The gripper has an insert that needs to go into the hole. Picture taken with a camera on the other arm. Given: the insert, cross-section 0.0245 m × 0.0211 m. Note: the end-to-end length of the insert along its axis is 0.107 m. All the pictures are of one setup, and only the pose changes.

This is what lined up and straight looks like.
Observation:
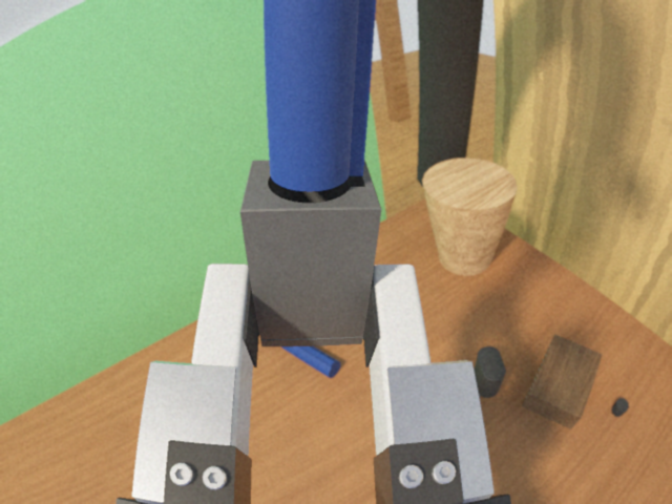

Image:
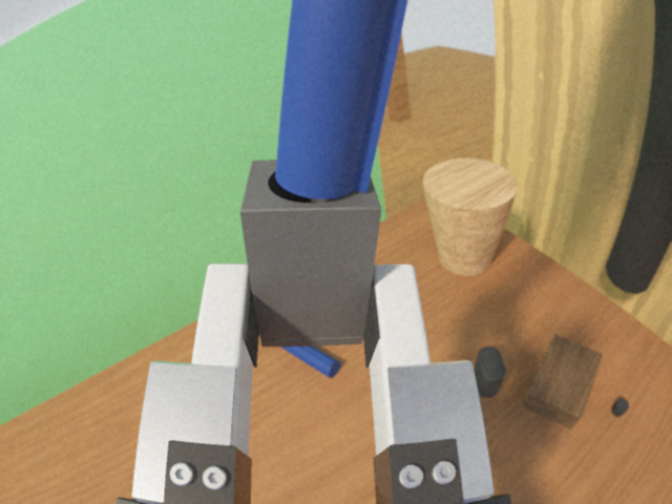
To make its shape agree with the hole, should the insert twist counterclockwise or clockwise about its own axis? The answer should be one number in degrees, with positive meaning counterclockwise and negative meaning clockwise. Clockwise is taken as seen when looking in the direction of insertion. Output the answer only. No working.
13

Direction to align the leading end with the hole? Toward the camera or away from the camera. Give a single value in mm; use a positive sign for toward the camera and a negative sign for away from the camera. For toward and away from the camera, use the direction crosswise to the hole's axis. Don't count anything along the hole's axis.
-1.6

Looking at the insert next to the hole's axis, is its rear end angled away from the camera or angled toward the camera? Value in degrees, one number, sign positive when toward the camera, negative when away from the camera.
0

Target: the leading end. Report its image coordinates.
(315, 177)

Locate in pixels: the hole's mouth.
(309, 180)

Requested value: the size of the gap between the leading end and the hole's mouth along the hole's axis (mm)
1.9 mm

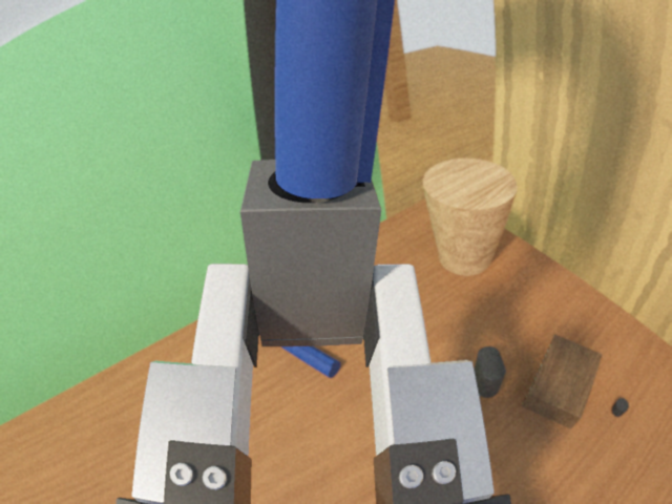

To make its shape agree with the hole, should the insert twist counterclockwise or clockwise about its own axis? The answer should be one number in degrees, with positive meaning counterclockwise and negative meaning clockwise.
-1

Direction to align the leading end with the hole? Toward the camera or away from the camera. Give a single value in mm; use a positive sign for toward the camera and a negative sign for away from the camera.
-2.6

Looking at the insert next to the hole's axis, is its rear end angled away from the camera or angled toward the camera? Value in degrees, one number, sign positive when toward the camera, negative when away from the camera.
2

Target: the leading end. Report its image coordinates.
(316, 176)

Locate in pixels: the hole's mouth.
(309, 180)

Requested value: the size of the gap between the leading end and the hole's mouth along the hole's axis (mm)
2.8 mm

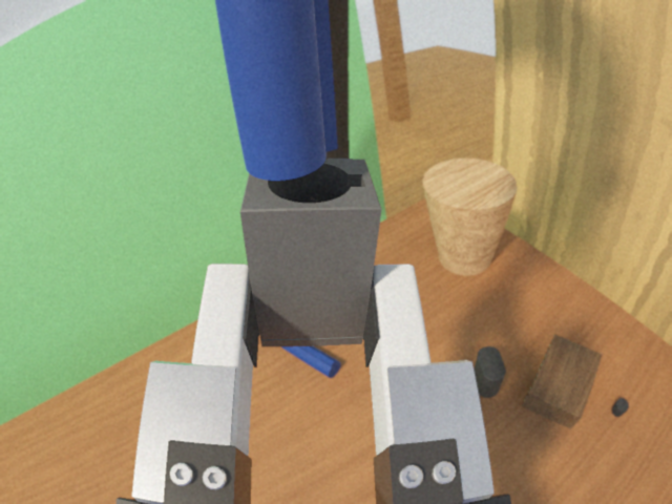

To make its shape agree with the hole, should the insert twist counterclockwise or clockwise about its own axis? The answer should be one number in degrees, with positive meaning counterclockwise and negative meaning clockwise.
-24

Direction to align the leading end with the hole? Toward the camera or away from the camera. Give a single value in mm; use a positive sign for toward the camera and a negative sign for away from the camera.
-0.3

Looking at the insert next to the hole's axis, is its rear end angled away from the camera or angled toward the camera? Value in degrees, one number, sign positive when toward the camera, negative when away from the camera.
2

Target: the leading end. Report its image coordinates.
(285, 159)

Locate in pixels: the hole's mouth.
(309, 180)

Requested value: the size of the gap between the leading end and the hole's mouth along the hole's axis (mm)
6.7 mm

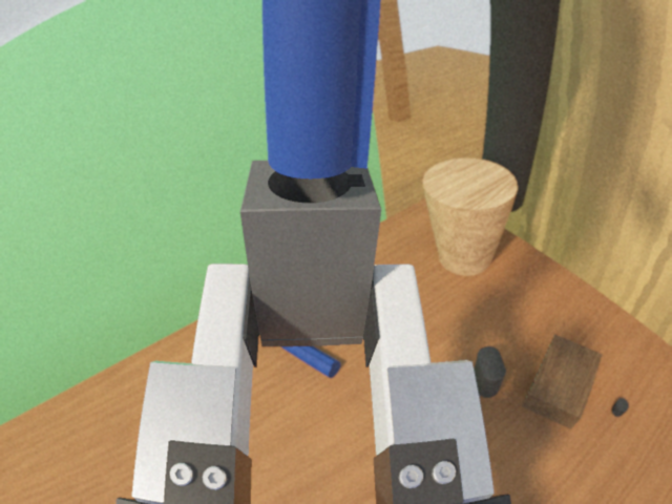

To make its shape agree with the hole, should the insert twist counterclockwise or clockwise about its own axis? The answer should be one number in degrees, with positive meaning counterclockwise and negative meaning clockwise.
12

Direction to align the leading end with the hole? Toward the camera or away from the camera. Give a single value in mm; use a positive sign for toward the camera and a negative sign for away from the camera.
-5.1

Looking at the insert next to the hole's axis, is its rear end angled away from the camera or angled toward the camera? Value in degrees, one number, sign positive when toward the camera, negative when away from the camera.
0

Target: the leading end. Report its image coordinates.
(311, 158)

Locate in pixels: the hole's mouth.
(309, 180)

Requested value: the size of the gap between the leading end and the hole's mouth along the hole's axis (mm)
9.2 mm

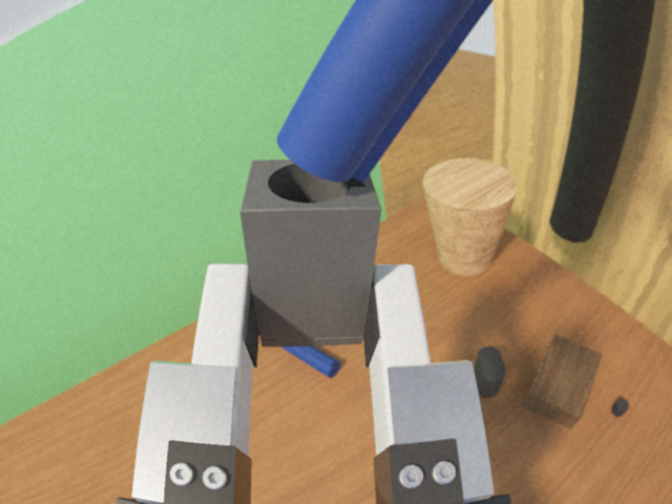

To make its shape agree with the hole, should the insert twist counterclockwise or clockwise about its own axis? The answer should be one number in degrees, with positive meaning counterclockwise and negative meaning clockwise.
1

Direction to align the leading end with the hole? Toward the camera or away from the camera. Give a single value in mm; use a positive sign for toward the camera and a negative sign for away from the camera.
-3.7

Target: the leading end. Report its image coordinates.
(314, 155)

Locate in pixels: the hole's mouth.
(309, 180)

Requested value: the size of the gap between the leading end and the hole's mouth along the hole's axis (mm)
9.4 mm
